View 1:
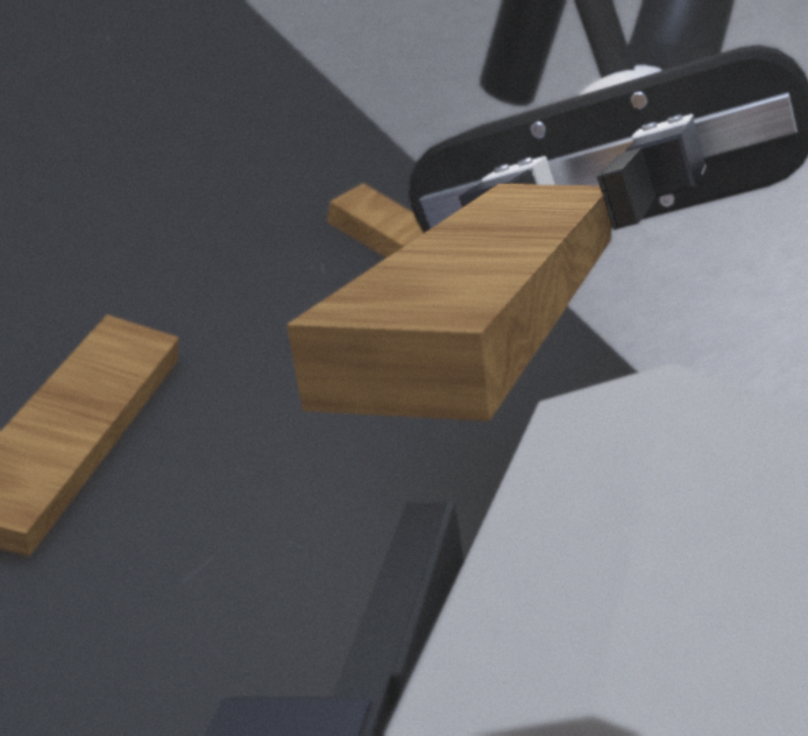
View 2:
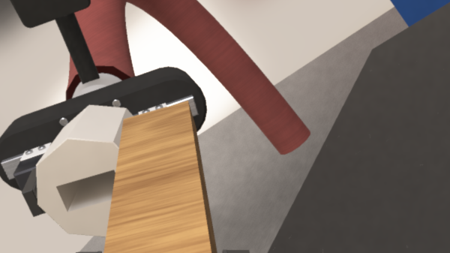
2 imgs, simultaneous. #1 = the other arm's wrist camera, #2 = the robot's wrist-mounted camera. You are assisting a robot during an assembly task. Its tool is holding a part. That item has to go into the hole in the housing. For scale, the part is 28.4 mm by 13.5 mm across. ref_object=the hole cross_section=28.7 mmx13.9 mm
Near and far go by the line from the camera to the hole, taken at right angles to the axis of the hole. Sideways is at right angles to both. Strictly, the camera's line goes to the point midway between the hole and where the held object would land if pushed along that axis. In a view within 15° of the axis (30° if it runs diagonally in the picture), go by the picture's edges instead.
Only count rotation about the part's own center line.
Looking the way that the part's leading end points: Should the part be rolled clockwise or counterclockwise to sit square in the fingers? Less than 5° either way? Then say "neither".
Clockwise
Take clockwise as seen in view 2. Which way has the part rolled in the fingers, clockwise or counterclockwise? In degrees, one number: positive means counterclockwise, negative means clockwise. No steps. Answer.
16.0
